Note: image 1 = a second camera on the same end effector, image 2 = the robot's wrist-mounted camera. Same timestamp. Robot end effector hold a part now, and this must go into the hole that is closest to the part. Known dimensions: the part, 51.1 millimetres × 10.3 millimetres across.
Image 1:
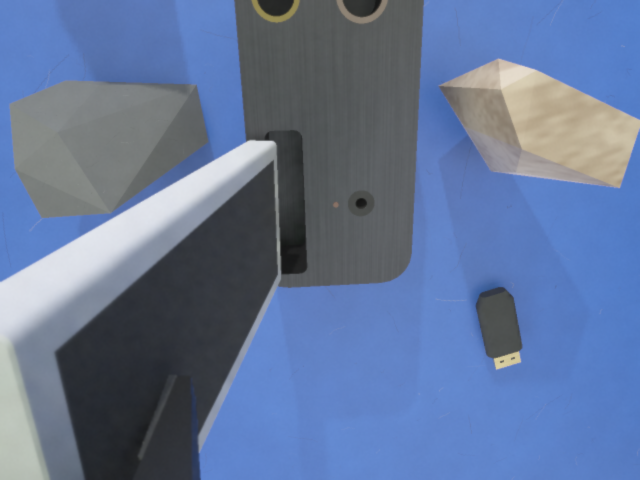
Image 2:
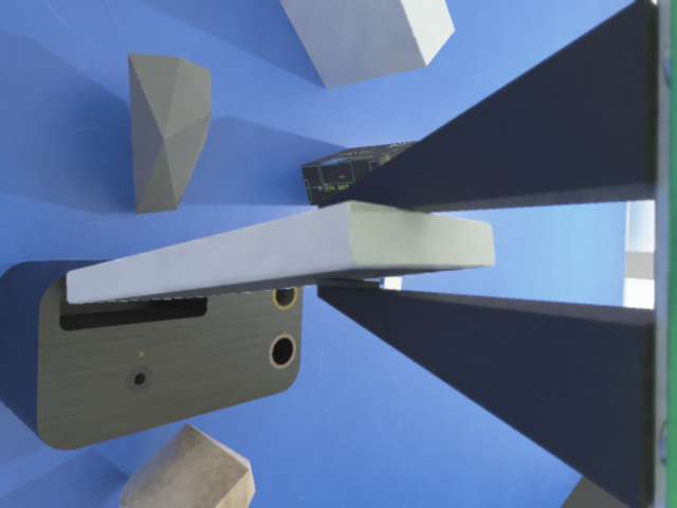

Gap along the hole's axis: 4.8 mm
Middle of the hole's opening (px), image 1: (287, 206)
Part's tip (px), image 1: (264, 214)
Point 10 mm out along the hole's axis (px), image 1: (286, 215)
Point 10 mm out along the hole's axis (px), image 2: (155, 309)
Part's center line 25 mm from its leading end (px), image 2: (183, 279)
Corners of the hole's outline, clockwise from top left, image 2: (60, 291), (208, 284), (207, 316), (59, 332)
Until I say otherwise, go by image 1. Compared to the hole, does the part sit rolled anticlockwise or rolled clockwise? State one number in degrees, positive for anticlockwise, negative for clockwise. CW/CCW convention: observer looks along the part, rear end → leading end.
-1
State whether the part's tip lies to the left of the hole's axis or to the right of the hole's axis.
Left
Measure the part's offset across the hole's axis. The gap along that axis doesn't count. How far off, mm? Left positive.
7.5 mm
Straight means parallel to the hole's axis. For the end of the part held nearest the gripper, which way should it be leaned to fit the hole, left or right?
right
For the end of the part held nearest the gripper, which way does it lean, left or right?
left
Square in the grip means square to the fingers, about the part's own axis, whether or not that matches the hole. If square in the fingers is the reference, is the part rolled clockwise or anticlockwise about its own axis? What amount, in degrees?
1 deg clockwise
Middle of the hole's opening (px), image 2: (142, 305)
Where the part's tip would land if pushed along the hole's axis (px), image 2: (139, 283)
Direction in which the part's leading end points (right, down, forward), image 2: [-0.75, 0.12, 0.65]
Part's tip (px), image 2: (145, 285)
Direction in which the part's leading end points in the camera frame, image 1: [0.11, -0.35, 0.93]
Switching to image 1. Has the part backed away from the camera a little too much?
Yes
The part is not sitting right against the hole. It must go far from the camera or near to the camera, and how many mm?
Near to the camera, by 2.4 mm.
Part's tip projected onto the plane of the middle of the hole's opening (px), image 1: (265, 210)
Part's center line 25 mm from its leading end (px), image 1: (245, 239)
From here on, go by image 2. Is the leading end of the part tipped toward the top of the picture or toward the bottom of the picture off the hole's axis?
Down
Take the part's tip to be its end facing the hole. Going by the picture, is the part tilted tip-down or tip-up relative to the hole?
tip-down
